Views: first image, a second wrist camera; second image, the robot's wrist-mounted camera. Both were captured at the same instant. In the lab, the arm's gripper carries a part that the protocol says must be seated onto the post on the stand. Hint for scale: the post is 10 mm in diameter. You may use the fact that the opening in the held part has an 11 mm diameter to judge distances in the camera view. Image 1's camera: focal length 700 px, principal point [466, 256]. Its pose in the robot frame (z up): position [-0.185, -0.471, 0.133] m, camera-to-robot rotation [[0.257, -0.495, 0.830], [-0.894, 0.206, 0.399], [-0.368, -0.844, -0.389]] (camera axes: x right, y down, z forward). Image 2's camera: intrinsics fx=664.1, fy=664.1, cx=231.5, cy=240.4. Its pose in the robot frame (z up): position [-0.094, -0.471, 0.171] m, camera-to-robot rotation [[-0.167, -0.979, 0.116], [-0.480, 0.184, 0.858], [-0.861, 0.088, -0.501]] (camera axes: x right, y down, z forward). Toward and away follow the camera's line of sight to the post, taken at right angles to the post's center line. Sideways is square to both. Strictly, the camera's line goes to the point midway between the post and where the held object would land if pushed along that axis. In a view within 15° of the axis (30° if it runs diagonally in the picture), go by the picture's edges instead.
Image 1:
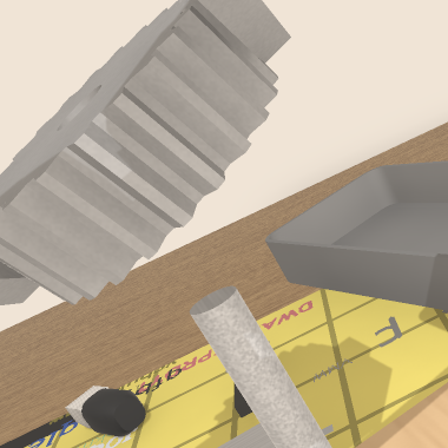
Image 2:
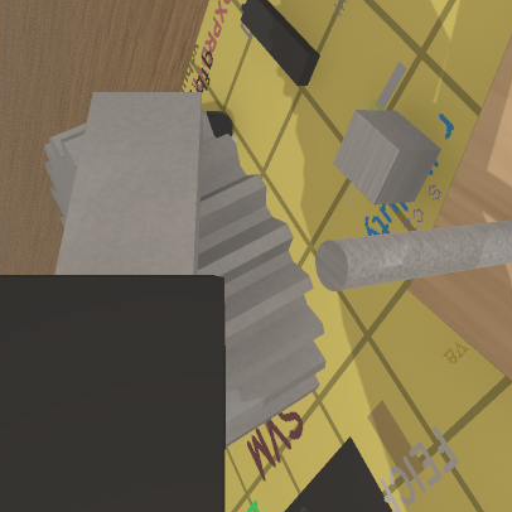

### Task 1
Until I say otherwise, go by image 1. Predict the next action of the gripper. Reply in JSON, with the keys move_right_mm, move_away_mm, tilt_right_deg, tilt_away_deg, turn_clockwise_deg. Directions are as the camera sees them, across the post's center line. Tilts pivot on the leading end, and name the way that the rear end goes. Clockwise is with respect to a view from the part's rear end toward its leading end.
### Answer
{"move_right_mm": -4.8, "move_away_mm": -2.4, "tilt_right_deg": 21, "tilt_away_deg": 6, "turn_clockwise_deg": 0}
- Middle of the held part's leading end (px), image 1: [169, 179]
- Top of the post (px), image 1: [213, 300]
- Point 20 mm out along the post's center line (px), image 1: [158, 212]
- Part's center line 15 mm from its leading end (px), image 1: [100, 124]
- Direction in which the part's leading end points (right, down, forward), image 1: [0.58, 0.59, 0.56]
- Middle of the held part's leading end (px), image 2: [221, 250]
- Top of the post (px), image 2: [331, 265]
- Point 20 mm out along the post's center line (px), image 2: [243, 277]
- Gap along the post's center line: 24.4 mm
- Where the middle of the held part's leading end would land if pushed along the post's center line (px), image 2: [331, 238]
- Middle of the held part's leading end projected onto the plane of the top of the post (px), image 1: [232, 284]

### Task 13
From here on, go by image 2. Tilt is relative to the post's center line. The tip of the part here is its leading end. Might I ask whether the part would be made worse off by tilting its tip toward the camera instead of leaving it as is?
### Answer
Yes
